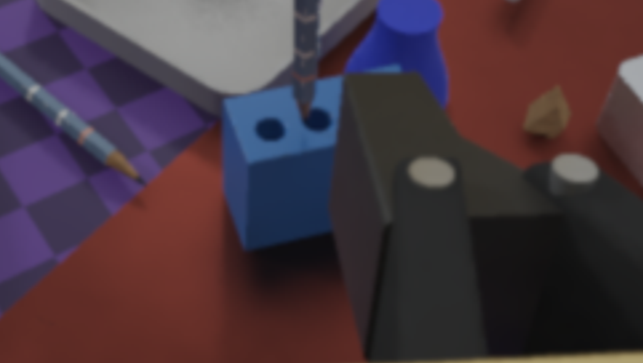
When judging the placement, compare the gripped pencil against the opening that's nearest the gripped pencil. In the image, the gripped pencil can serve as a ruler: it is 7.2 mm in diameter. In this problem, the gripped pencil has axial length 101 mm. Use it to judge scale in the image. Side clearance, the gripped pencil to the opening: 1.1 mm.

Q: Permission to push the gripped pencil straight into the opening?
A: No. Swing the gripped pencil's top 14 degrees away from the camera, pivoting on its lower end. Shift the gripped pencil 4.0 mm right and 3.1 mm away from the camera. Then push it straight in.
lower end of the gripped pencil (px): x=303, y=122
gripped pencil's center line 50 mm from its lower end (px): x=306, y=26
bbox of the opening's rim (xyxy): [301, 108, 332, 131]
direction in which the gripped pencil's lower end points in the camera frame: [0.02, 0.40, 0.91]
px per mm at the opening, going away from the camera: 2.5
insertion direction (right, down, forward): [-0.03, 0.61, 0.79]
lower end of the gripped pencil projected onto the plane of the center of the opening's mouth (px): x=303, y=125
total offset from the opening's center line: 5.1 mm
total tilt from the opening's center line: 14 degrees
